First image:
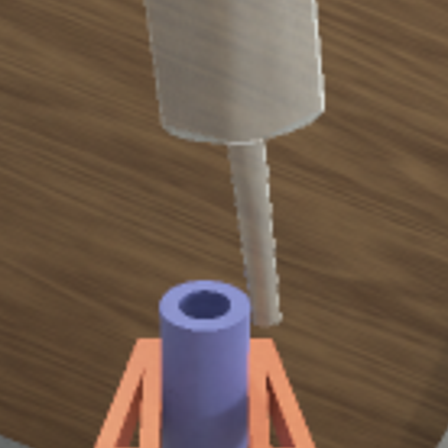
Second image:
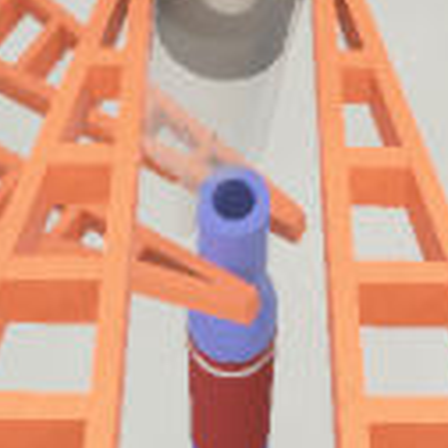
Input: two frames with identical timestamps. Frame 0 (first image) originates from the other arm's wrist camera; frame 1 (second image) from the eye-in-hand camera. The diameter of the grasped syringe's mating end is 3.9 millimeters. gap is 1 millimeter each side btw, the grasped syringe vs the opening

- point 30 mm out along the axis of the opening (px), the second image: (235, 78)
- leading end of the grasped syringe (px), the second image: (183, 224)
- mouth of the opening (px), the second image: (233, 199)
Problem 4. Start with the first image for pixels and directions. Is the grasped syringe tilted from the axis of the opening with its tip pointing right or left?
right
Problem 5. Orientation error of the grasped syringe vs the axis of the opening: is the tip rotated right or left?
right
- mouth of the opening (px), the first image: (204, 304)
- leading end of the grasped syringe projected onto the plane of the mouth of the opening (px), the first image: (266, 323)
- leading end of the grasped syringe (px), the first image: (266, 319)
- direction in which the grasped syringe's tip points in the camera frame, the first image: [0.12, 0.94, 0.33]
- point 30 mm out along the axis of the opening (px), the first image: (204, 56)
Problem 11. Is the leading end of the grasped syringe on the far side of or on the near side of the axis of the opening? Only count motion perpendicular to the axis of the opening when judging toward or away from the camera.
near side
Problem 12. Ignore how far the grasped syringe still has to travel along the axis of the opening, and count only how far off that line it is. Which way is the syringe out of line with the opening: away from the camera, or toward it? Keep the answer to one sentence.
It is out of line toward the camera.
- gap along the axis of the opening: 0.5 mm
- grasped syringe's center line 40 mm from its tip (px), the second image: (219, 39)
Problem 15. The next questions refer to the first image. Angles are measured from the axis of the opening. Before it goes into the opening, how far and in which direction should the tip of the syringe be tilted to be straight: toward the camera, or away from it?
4° away from the camera
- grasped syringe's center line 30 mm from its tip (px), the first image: (236, 59)
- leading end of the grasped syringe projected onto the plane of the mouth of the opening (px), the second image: (184, 226)
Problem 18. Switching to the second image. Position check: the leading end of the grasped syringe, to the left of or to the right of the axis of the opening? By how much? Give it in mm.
left, 6.7 mm
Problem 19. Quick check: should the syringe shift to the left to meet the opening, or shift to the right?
It should shift to the right.
